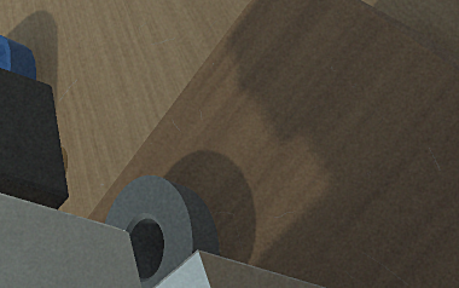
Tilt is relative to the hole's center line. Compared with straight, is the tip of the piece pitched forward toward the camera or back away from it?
The tip is pitched forward toward the camera.

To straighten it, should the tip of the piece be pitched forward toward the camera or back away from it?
The tip should be pitched back away from the camera.

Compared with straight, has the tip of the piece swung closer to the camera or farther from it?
closer

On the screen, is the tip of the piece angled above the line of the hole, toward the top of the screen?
Yes

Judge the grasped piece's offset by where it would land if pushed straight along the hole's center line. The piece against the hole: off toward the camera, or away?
away

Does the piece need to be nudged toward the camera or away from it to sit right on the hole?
Toward it

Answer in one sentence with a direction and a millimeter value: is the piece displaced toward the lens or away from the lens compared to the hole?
It is displaced 8.7 mm away from the lens.

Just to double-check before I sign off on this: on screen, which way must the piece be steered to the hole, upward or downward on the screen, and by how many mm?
Downward, 7.1 mm

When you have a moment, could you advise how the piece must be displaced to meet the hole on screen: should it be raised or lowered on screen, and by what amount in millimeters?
Lowered, 7.1 mm

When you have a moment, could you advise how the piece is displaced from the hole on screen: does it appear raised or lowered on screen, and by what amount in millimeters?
Raised, 7.1 mm
